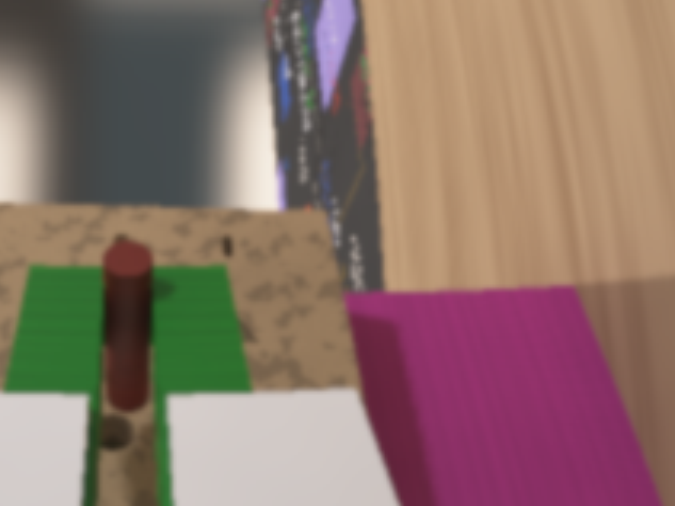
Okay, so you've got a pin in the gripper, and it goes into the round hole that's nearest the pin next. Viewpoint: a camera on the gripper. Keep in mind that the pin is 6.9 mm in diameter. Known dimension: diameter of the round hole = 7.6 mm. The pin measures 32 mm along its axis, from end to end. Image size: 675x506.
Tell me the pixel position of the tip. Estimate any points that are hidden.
(127, 395)

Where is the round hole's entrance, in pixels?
(112, 432)

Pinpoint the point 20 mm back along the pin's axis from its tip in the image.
(127, 314)

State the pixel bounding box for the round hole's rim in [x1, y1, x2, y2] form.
[89, 413, 135, 451]

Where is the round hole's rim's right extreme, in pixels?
(135, 432)

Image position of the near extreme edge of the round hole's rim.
(112, 451)

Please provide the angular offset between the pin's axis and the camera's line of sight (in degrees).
36

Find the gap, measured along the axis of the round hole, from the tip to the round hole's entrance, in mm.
8.1

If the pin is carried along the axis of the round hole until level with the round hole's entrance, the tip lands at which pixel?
(127, 424)

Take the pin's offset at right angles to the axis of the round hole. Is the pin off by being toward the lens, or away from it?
Away from the lens, 1.7 mm.

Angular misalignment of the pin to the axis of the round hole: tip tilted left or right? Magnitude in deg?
1 degree right

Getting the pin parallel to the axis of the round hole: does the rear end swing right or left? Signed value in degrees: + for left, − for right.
-1
